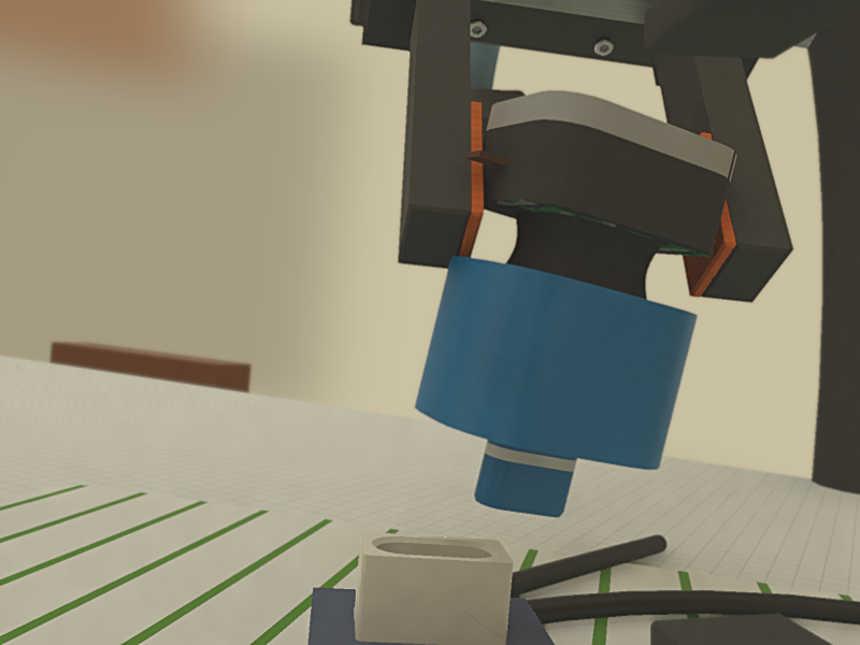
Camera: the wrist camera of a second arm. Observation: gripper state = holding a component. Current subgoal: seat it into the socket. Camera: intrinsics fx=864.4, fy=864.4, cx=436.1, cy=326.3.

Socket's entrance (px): [434, 546]
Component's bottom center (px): [518, 507]
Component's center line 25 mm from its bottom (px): [550, 378]
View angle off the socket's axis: 75°
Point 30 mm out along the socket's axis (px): [449, 383]
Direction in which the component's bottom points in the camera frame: [-0.24, 0.97, 0.03]
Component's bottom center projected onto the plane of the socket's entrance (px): [514, 546]

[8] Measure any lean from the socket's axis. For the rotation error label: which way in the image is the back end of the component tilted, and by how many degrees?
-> Right, 9°

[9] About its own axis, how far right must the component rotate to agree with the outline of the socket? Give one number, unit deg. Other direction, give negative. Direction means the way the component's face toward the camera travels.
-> -17

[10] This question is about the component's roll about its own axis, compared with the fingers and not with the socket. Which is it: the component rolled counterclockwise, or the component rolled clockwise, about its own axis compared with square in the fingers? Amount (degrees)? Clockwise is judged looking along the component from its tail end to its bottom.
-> Counterclockwise, 17°

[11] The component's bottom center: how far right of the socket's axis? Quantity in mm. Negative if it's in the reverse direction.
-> +15

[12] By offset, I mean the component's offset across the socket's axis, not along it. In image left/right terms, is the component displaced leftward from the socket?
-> No

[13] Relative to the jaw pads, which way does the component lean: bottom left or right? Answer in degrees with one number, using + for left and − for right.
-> +8

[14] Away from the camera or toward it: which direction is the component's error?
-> Away from the camera.

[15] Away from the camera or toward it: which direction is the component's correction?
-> Toward the camera.
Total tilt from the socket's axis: 9°
